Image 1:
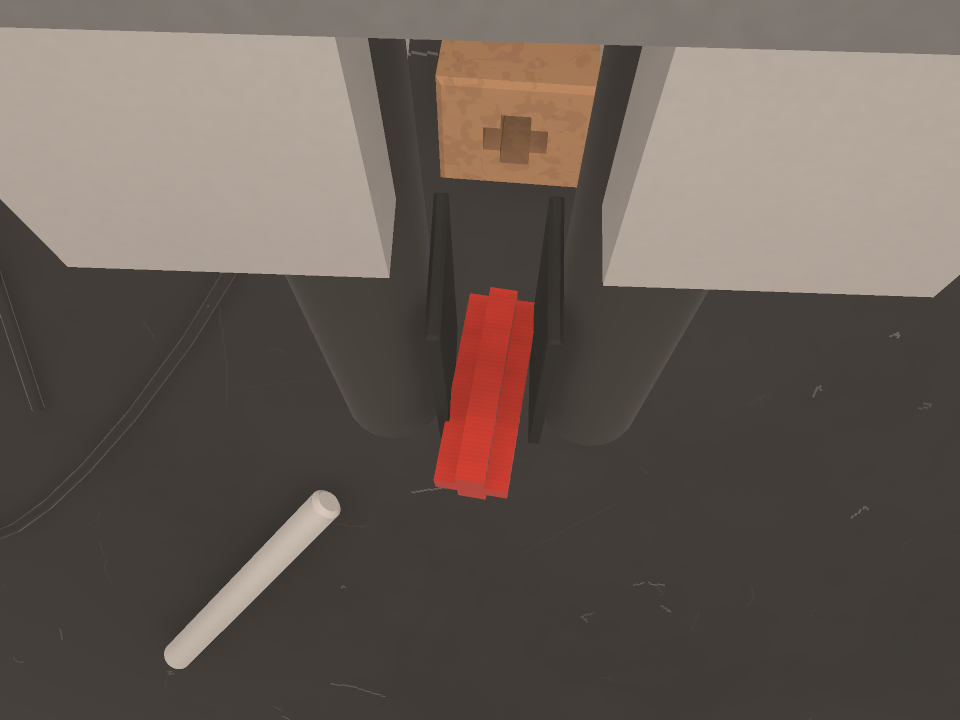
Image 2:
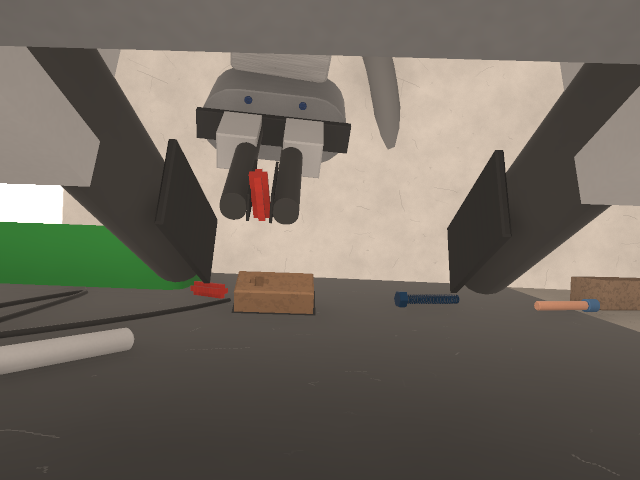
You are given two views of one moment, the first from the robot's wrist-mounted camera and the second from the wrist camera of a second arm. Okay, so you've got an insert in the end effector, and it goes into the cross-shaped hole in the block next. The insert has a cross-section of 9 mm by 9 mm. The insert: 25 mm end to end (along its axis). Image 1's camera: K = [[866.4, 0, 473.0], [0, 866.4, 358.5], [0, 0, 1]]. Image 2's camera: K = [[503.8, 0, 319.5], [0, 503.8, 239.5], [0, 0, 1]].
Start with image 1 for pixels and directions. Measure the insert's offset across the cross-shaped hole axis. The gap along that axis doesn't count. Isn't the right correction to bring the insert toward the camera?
No
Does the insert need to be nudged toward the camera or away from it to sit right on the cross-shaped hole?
Away from it
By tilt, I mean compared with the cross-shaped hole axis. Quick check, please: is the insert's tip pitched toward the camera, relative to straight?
Yes
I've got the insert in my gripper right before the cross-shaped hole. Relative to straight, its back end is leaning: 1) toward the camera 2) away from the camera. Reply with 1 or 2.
2
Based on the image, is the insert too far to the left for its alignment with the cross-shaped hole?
No
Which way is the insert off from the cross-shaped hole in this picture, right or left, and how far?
Right, 0.9 mm
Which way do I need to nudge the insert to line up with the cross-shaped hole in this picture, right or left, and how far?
Left, 0.9 mm
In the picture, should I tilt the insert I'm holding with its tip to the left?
Yes
